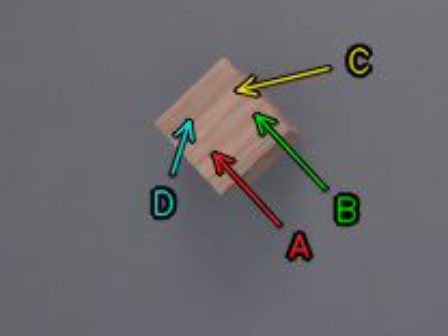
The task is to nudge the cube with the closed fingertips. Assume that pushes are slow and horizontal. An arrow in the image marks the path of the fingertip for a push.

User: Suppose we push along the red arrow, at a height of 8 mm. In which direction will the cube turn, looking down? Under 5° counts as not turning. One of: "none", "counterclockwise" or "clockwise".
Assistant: clockwise
